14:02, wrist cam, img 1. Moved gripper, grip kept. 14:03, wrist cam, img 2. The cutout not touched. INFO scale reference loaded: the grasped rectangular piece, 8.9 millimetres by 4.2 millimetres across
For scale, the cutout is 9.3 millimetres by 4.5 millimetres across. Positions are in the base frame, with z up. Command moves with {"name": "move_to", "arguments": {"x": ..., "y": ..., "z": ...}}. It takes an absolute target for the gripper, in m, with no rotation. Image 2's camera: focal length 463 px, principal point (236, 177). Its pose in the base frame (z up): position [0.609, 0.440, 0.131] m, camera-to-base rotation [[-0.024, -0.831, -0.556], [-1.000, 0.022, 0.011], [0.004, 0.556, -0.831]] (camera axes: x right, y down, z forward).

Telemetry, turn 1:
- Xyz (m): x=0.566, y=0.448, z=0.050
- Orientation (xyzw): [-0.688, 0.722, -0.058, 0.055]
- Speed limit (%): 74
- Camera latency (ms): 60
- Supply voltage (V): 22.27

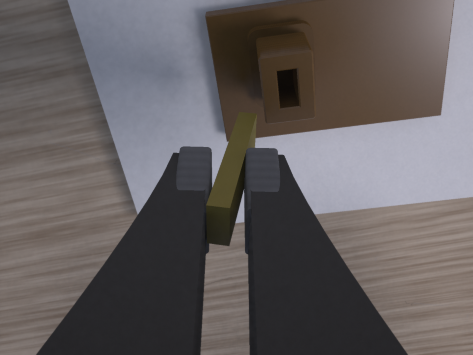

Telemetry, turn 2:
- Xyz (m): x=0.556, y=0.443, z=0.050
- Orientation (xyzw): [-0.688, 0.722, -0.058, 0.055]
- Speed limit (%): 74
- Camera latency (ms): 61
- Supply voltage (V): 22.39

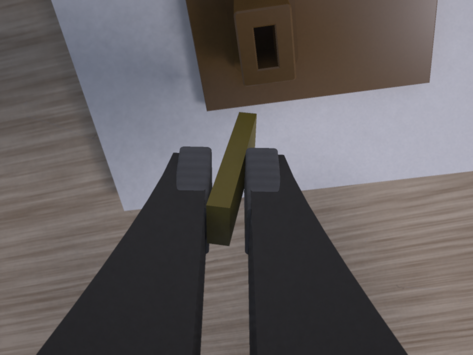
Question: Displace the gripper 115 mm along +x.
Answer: {"name": "move_to", "arguments": {"x": 0.671, "y": 0.443, "z": 0.050}}
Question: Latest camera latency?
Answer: 61 ms
